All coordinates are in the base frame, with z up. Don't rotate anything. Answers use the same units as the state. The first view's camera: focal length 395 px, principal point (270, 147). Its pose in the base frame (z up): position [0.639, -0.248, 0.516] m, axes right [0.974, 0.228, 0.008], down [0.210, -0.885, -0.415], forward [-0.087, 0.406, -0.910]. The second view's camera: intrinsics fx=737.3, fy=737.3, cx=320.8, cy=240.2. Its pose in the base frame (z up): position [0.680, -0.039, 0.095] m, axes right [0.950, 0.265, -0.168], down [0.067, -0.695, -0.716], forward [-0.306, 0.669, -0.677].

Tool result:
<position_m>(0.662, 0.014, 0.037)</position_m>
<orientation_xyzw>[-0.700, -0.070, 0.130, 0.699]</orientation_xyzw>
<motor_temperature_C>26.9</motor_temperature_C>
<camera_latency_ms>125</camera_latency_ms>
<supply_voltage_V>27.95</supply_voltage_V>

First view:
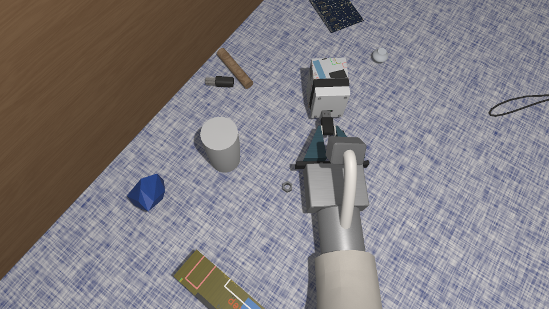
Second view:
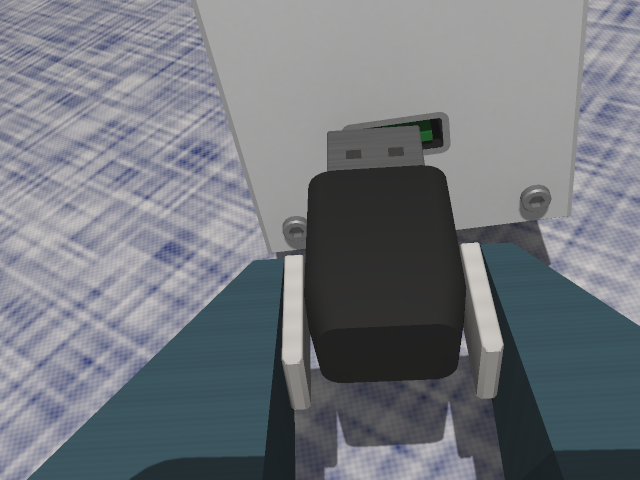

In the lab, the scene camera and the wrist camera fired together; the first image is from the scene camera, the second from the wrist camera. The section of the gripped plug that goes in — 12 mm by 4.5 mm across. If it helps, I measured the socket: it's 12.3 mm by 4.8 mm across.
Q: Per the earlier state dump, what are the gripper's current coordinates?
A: (0.662, 0.014, 0.037)
